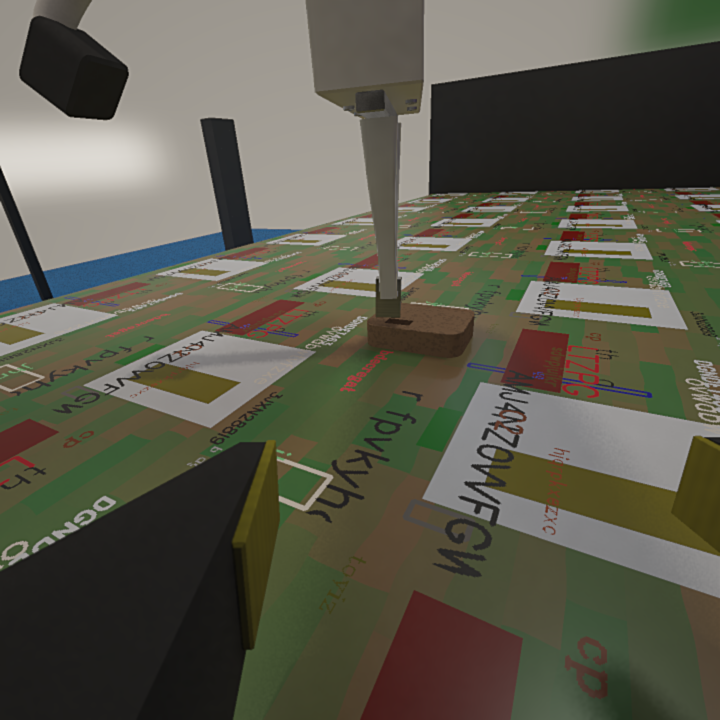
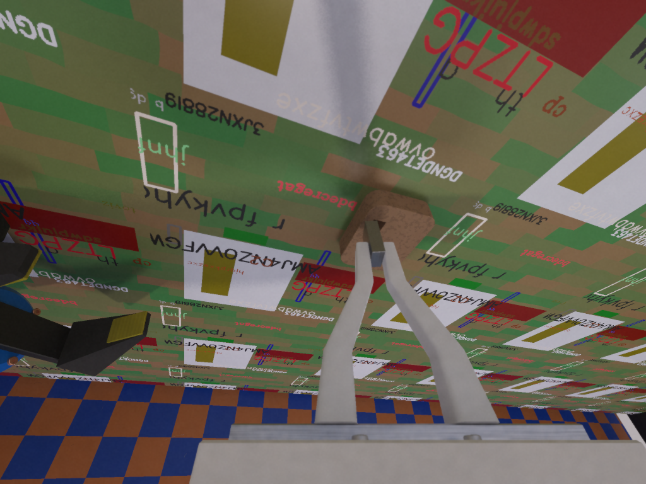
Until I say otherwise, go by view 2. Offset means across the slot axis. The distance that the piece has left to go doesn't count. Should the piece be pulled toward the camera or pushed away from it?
pushed
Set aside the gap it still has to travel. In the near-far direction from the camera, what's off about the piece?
It's too near the camera.
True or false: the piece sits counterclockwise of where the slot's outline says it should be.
True.
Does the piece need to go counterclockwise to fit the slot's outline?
No
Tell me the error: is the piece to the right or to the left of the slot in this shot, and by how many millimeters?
To the left, 2.7 millimeters
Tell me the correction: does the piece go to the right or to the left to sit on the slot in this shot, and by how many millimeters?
To the right, 2.7 millimeters
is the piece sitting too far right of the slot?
no
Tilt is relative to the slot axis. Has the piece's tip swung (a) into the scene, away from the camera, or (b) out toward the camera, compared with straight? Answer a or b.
b
